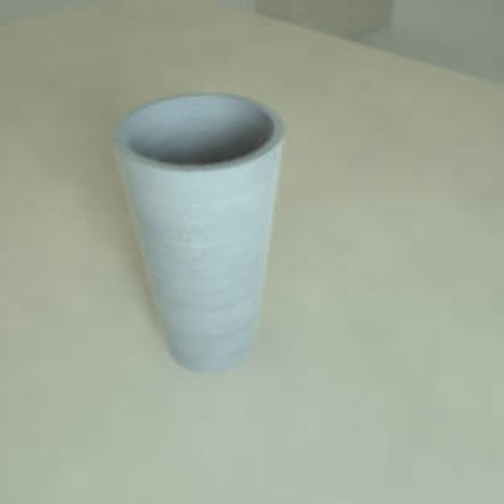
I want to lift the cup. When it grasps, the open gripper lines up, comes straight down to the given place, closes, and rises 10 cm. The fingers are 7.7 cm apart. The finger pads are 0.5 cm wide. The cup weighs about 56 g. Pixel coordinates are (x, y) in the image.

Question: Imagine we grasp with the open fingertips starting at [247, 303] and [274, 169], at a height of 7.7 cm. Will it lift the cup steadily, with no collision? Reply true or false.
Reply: false
